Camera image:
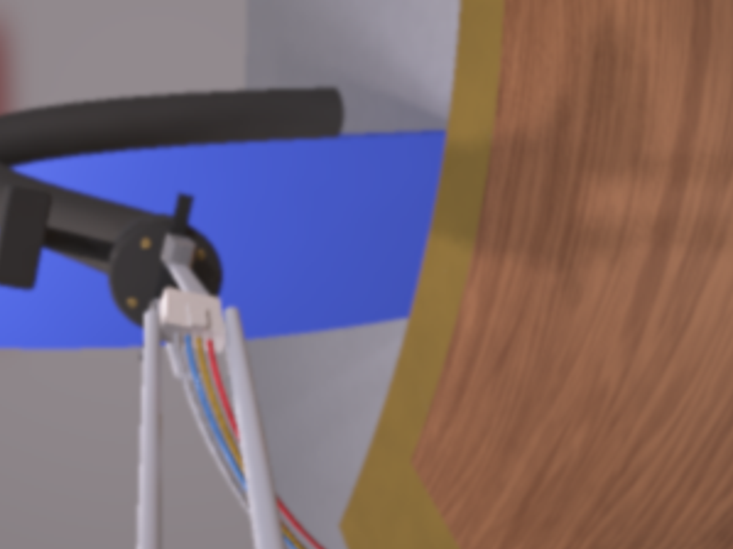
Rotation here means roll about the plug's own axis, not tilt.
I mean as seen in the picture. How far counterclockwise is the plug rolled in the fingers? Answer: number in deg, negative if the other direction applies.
-17
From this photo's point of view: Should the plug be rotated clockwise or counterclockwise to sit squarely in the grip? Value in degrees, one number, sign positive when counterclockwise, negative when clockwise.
17
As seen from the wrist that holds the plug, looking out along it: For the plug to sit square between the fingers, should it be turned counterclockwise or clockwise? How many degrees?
counterclockwise, 17°
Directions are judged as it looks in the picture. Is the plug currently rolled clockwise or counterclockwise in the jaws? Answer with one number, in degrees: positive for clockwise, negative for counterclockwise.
17
